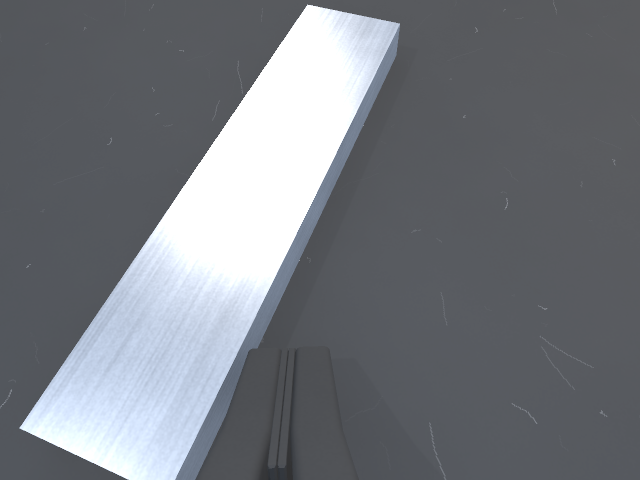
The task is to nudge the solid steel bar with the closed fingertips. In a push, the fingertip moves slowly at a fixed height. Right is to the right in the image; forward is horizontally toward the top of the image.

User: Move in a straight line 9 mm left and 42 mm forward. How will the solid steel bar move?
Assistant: It slides, and turns clockwise by about 15° (seen from above).

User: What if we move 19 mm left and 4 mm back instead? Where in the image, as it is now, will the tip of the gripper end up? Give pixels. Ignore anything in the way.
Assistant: [215, 385]

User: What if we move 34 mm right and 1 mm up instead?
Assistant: [420, 367]

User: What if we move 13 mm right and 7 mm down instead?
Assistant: [338, 377]

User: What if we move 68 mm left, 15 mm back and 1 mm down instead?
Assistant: [21, 431]

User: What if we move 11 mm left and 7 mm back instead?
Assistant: [247, 397]

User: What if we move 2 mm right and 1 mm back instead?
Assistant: [296, 375]

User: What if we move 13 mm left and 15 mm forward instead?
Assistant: [245, 316]
